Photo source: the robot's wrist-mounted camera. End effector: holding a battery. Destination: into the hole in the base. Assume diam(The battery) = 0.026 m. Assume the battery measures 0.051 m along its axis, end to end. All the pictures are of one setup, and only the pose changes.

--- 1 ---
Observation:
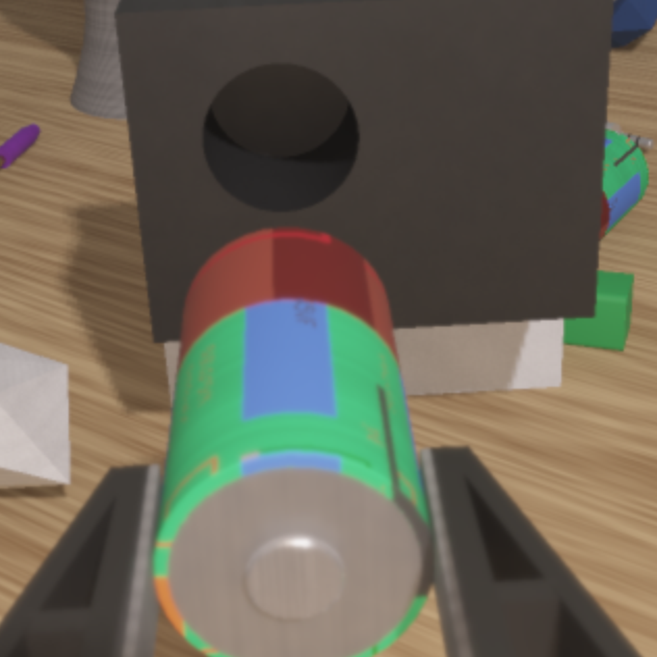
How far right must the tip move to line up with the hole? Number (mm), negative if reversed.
0
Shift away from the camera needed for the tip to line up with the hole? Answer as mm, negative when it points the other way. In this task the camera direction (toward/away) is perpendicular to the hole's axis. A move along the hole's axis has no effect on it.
0
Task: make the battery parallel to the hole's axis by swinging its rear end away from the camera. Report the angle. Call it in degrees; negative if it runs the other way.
0

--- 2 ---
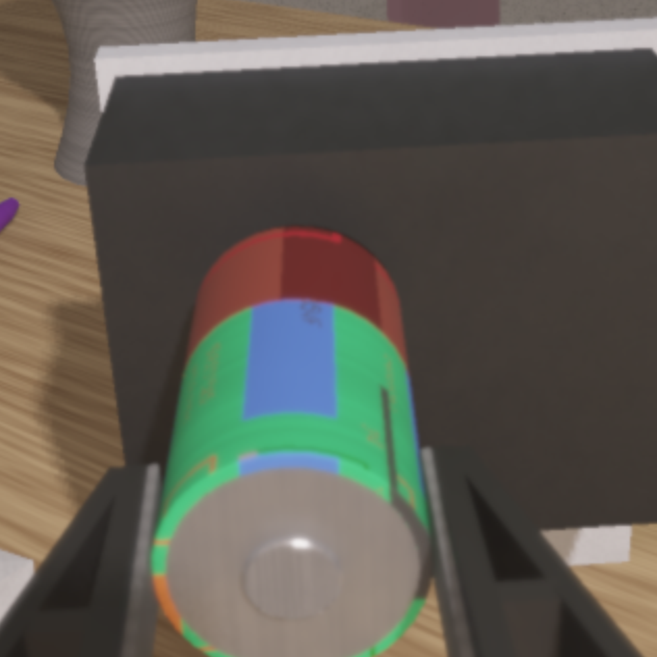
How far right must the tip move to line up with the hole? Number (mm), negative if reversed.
0
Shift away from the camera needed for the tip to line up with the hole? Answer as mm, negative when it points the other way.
5
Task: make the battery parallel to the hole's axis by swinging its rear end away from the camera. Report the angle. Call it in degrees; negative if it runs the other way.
0

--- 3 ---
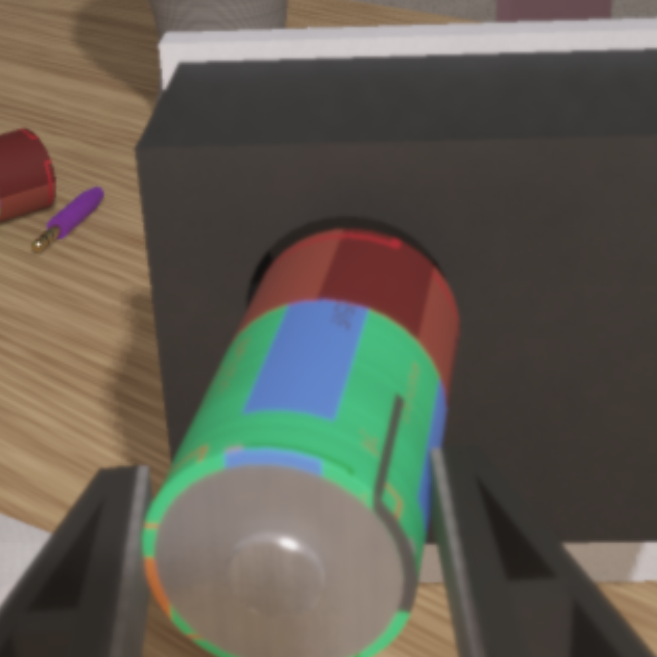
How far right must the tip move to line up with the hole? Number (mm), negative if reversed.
-1
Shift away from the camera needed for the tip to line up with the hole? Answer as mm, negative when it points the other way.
2

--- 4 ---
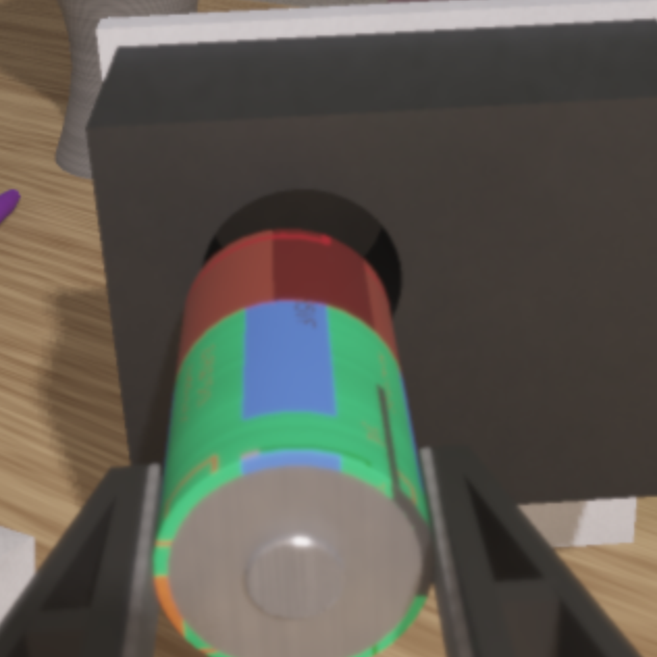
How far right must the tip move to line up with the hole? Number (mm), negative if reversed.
2
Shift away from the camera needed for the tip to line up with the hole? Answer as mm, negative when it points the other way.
0
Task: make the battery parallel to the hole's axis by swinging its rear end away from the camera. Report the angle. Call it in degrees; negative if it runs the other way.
0

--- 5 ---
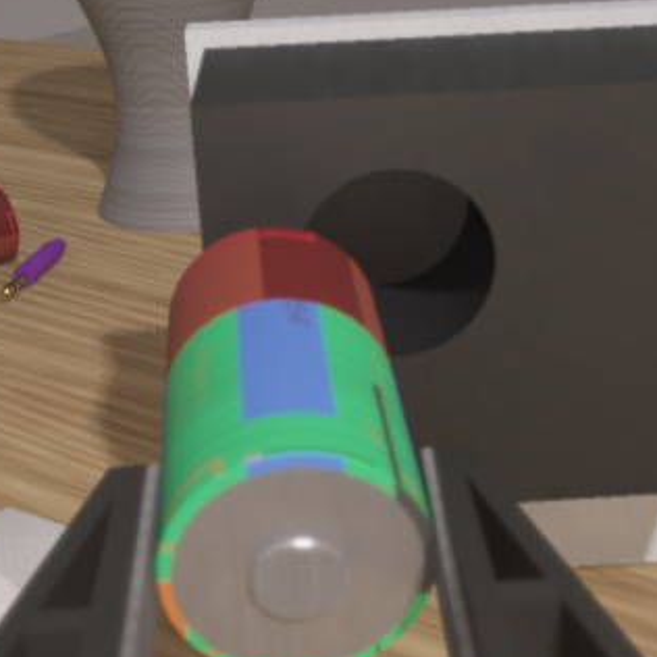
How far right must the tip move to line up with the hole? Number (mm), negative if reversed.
17
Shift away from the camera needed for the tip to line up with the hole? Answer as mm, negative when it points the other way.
0
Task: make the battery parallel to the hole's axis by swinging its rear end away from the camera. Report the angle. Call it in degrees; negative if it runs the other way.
-5

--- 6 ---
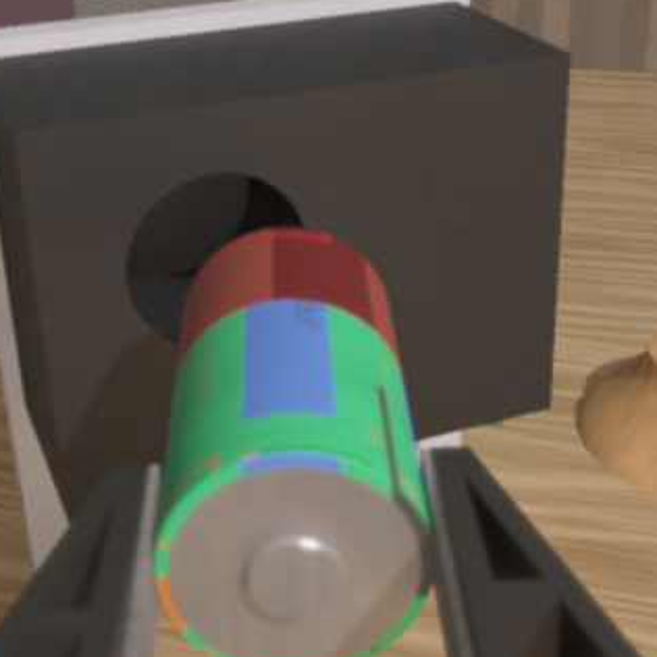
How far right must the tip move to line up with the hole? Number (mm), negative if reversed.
-1
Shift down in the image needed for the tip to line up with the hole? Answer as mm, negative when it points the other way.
2
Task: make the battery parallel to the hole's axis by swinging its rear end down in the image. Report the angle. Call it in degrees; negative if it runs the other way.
-1

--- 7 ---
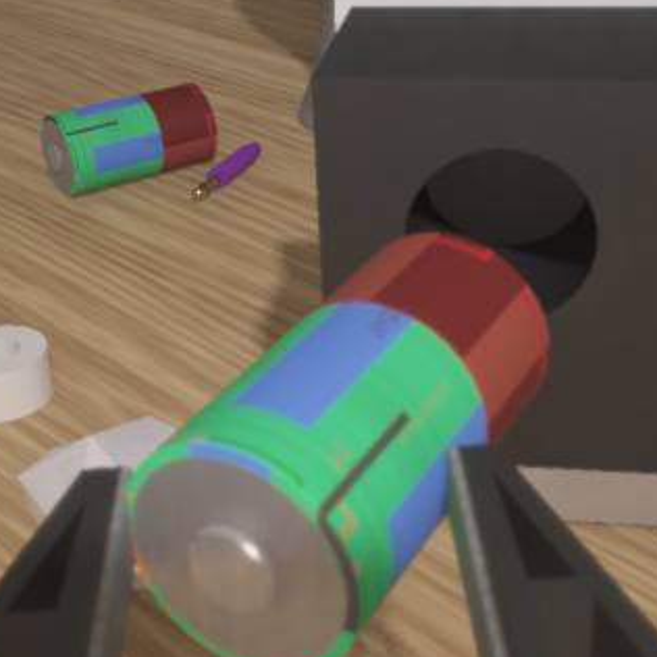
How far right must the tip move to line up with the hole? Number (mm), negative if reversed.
5
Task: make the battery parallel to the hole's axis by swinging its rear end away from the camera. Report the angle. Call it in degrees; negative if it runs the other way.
-2

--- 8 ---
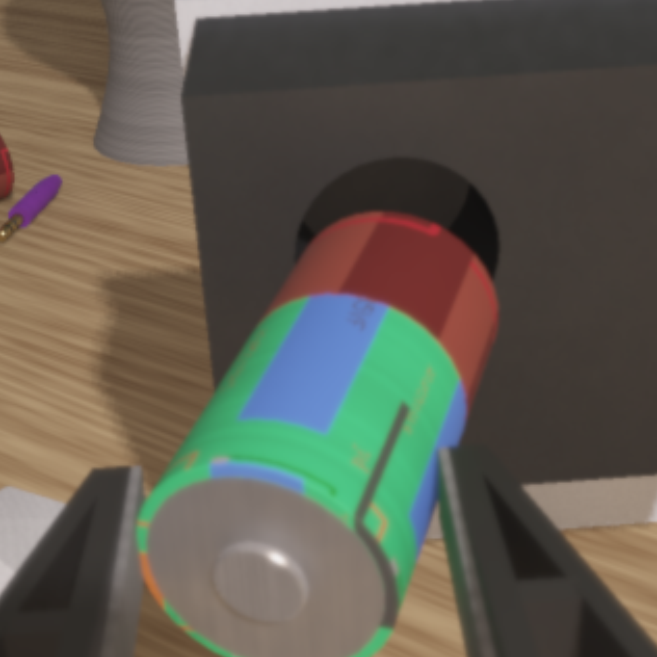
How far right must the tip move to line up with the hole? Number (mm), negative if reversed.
2
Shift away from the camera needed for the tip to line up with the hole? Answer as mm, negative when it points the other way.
-1
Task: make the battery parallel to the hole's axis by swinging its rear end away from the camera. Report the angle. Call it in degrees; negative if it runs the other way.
-1
